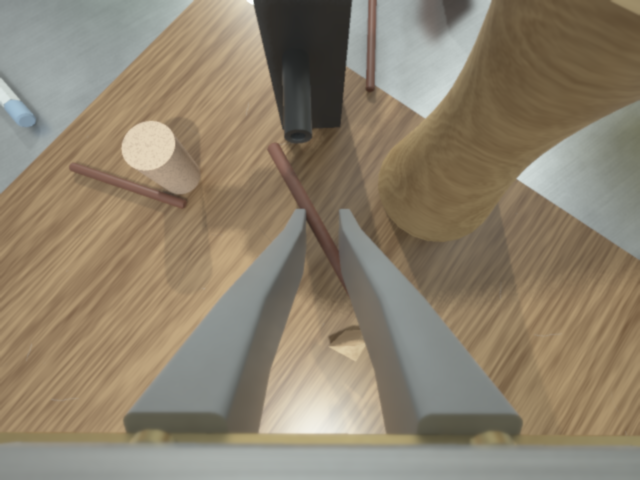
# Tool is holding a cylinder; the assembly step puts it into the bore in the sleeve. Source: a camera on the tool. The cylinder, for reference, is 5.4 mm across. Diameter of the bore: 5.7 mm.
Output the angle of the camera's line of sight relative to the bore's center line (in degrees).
61°
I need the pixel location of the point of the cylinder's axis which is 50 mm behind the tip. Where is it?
(333, 255)
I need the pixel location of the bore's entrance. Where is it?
(298, 136)
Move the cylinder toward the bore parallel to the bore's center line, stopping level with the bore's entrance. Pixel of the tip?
(272, 140)
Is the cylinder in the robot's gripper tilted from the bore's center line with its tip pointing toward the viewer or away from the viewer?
Toward
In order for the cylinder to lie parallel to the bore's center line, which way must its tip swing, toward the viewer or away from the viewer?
Away
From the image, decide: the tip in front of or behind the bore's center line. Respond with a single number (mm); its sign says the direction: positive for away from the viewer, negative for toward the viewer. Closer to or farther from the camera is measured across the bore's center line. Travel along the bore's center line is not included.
2.9
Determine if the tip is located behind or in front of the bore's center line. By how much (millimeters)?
Behind, 2.9 mm
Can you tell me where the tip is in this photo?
(272, 145)
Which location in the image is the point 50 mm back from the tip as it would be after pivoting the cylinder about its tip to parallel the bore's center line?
(274, 270)
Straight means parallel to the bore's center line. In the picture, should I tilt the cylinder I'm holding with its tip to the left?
No
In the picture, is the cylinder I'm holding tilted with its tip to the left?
Yes
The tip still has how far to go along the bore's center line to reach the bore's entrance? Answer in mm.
2.2 mm
